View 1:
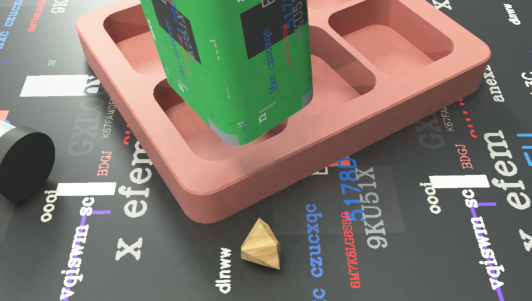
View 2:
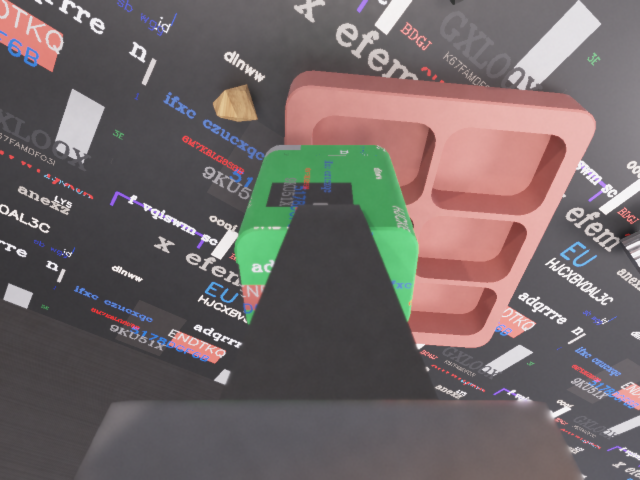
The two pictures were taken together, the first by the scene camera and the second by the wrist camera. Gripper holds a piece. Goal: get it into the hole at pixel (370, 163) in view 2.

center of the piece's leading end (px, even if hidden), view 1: x=238, y=86
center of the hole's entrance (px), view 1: x=219, y=105
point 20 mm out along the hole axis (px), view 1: x=215, y=68
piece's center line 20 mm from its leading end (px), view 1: x=229, y=45
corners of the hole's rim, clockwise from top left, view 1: x=145, y=86, x=231, y=52, x=297, y=125, x=204, y=168
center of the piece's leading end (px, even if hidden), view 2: x=327, y=189
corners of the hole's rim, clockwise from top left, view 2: x=313, y=113, x=440, y=124, x=419, y=207, x=308, y=198
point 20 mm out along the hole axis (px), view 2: x=372, y=187
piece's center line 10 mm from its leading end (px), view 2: x=327, y=200
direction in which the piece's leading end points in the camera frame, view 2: [0.00, -0.54, 0.84]
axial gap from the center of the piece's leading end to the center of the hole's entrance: 25.3 mm
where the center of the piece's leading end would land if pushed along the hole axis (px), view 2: x=328, y=159
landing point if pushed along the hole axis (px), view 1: x=240, y=133
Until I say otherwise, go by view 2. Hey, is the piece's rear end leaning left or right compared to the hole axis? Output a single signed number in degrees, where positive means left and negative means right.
-2
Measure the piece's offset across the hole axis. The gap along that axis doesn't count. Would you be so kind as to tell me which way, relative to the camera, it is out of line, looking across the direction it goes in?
Toward the camera
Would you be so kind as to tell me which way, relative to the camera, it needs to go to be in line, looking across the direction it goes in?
Away from the camera
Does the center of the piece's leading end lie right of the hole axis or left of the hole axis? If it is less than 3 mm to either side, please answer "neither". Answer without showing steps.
left
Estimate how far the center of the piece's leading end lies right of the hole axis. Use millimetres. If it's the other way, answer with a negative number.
-18.7
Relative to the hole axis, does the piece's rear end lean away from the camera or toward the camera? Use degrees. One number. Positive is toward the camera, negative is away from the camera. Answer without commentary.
+7
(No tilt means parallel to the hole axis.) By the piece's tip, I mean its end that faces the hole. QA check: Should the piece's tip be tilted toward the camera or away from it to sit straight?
The tip should be tilted 7° toward the camera.
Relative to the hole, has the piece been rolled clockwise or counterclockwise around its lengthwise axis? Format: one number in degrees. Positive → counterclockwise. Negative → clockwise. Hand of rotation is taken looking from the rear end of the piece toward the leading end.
+5
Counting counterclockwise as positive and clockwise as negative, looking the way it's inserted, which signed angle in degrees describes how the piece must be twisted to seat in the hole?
-5°
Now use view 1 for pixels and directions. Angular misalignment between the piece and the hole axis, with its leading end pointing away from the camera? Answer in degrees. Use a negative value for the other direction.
+2
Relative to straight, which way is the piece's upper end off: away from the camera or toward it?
Its upper end is off toward the camera.
